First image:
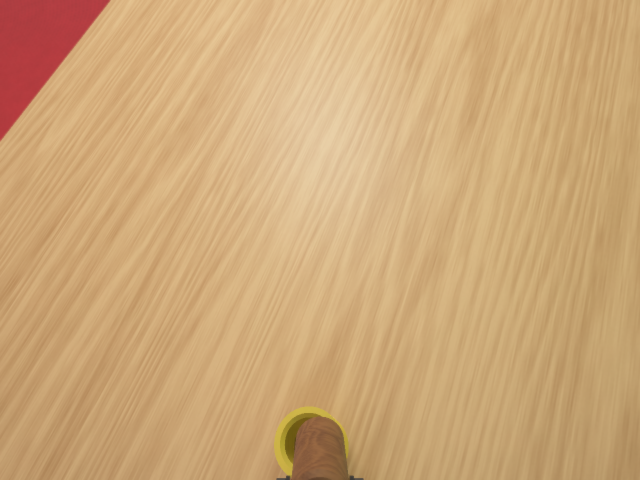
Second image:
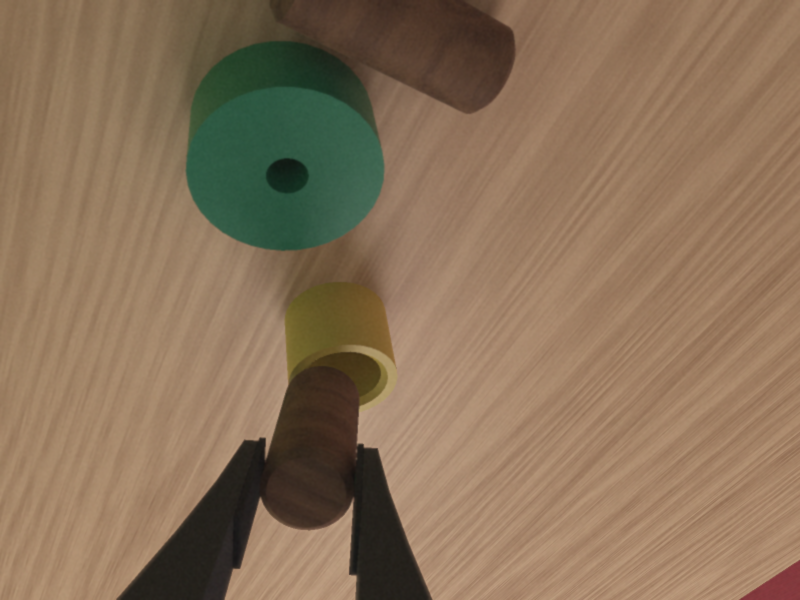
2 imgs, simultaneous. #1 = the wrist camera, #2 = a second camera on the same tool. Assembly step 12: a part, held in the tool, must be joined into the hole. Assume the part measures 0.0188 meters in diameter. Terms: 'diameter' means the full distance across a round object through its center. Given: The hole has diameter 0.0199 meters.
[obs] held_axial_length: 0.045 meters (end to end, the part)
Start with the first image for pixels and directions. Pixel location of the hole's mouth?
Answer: (307, 443)
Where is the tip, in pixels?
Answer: (320, 438)
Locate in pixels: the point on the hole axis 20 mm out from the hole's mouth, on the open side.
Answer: (297, 439)
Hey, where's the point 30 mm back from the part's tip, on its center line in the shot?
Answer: (320, 477)
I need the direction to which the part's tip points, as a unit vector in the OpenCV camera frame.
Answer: [0.00, 0.00, 1.00]
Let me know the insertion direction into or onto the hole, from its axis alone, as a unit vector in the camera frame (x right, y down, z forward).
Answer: [0.16, 0.45, 0.88]
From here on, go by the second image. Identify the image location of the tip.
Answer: (322, 398)
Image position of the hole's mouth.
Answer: (343, 381)
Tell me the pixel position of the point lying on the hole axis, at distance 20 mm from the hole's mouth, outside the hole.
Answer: (351, 446)
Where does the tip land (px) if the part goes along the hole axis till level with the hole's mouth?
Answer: (321, 386)
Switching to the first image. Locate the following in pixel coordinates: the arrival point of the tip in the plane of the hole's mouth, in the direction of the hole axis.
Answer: (321, 439)
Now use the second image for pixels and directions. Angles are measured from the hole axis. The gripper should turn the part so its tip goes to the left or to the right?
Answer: So the tip goes to the left.
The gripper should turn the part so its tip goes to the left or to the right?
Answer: So the tip goes to the left.
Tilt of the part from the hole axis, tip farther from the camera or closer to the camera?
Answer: Farther
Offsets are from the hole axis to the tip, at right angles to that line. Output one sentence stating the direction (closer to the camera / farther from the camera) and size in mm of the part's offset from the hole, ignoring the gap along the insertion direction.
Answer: The part is 0.7 mm farther from the camera.
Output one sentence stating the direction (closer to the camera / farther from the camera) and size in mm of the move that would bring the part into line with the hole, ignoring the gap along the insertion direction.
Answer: Move it 0.7 mm closer to the camera.
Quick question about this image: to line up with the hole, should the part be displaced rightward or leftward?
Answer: It should be displaced rightward.
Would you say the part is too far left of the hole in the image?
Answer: Yes
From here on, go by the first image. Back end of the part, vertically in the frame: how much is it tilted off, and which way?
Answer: 27.1°, down
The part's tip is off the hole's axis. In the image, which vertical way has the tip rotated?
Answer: Up
